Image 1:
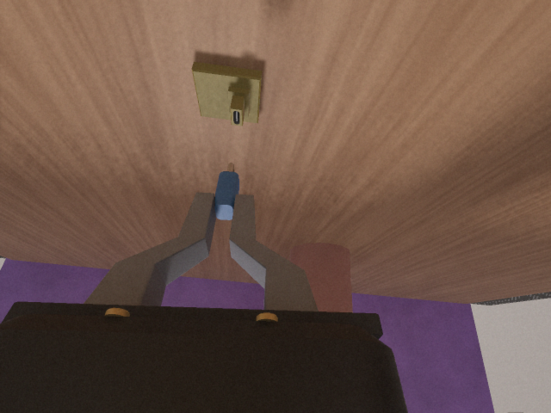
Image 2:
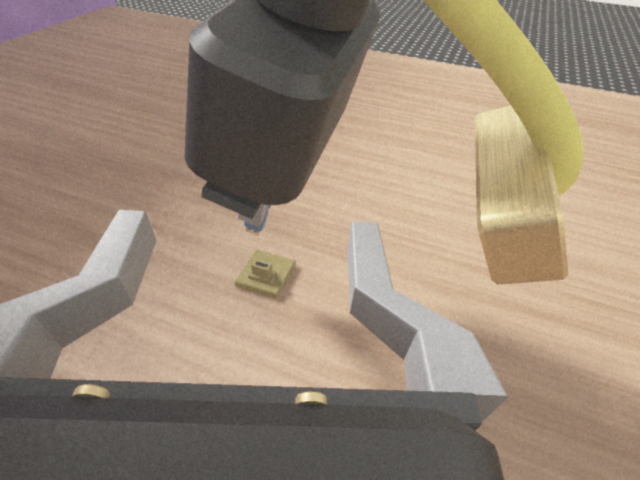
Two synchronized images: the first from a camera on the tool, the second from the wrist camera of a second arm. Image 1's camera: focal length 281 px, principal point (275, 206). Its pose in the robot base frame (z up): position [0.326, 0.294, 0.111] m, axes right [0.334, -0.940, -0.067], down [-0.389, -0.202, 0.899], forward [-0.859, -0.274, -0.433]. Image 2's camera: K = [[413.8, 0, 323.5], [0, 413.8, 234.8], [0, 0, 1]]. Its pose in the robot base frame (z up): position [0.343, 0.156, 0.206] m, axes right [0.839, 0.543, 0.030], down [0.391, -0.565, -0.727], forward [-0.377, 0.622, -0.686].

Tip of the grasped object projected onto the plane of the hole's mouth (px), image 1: (239, 122)
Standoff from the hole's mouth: 26.8 mm
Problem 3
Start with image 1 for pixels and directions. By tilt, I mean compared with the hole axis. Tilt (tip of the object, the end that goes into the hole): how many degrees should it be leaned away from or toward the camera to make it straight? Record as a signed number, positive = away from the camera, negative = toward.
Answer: -16°
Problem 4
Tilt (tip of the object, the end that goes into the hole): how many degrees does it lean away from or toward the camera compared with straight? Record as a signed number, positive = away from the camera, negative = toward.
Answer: 16°
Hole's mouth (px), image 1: (236, 117)
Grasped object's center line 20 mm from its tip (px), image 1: (225, 203)
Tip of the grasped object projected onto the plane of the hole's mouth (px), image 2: (256, 264)
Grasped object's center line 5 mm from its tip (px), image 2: (253, 227)
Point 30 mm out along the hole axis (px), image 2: (257, 228)
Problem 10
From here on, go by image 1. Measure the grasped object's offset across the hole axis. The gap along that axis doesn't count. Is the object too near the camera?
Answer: No
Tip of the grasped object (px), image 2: (252, 232)
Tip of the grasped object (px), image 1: (231, 169)
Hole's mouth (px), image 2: (261, 264)
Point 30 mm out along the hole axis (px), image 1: (227, 171)
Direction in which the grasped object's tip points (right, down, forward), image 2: [-0.28, 0.61, 0.74]
